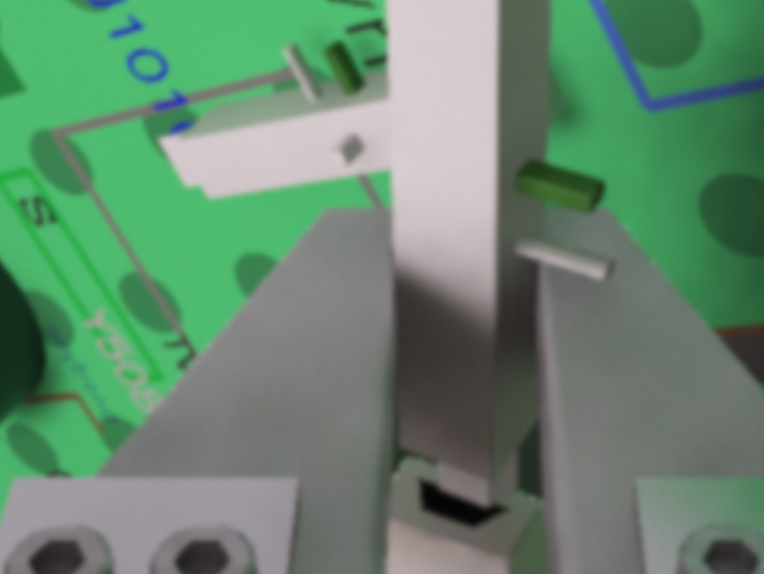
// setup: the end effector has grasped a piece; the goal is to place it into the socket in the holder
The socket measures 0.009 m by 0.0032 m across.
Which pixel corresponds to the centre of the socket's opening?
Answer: (455, 506)

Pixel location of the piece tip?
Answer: (470, 488)

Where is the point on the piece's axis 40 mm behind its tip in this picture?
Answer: (470, 82)

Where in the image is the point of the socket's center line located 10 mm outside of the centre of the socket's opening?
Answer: (444, 419)

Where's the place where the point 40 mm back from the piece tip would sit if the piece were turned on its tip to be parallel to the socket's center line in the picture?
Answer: (423, 92)

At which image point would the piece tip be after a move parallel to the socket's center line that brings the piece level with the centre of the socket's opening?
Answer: (471, 499)

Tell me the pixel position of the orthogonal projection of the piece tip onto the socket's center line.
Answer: (454, 495)

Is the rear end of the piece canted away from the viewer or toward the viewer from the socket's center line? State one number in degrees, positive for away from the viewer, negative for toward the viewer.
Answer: 1

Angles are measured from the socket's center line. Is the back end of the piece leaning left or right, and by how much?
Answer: Right, 5°

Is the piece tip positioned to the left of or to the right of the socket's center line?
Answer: right

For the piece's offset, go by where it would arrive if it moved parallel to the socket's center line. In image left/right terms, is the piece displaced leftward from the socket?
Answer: No

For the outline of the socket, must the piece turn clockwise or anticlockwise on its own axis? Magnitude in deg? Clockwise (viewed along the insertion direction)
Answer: 0°

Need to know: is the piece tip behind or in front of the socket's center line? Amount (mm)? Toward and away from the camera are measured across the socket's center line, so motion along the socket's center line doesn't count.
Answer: behind, 0.5 mm
